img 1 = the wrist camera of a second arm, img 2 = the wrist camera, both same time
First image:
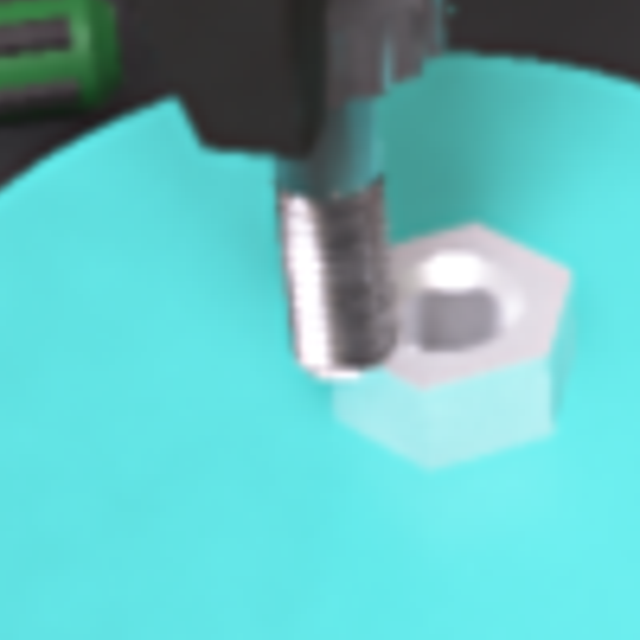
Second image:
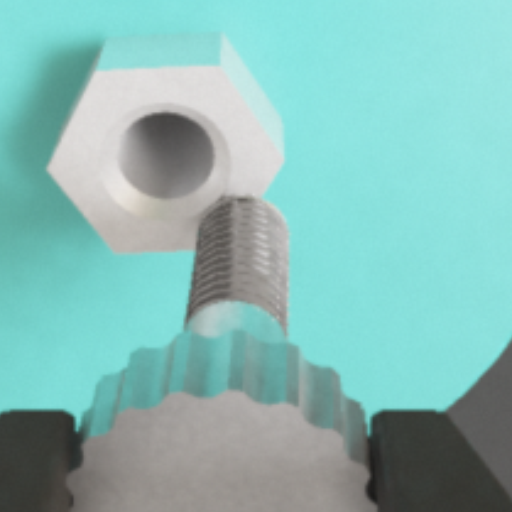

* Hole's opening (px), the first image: (450, 304)
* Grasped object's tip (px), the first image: (344, 349)
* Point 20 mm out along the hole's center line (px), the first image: (436, 142)
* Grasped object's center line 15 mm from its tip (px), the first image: (332, 224)
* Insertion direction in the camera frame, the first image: [-0.04, 0.81, 0.58]
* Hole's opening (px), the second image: (164, 163)
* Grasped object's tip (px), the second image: (243, 232)
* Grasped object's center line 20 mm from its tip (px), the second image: (234, 337)
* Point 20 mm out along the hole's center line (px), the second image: (151, 260)
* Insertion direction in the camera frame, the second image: [0.02, -0.69, 0.73]
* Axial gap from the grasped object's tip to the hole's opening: 0.3 mm
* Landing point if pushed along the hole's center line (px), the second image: (243, 231)
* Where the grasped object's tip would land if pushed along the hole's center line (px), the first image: (345, 352)

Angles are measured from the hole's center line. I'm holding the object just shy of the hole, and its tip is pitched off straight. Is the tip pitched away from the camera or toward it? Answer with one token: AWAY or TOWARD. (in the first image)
TOWARD

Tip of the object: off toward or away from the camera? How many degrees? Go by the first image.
Toward, 2°

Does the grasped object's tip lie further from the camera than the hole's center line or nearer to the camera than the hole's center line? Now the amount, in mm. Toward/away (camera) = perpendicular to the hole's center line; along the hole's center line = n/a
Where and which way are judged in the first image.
Nearer, 5.1 mm

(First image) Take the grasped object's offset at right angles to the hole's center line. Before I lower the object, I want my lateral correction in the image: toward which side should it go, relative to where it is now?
The right.

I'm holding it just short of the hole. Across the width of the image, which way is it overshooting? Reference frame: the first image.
To the left.

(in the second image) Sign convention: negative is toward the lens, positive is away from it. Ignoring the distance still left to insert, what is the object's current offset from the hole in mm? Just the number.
7.5
